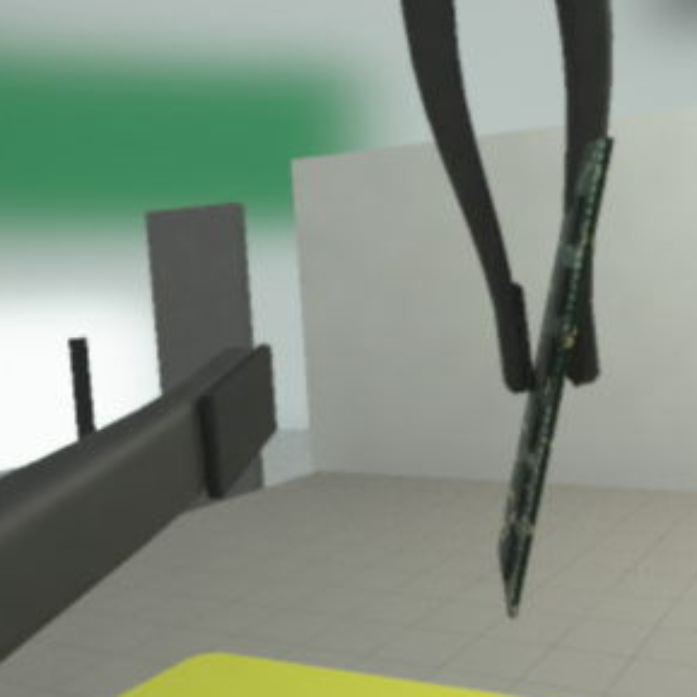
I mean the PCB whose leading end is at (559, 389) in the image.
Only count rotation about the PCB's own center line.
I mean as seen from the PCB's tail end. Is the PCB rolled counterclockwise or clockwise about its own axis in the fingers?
Counterclockwise
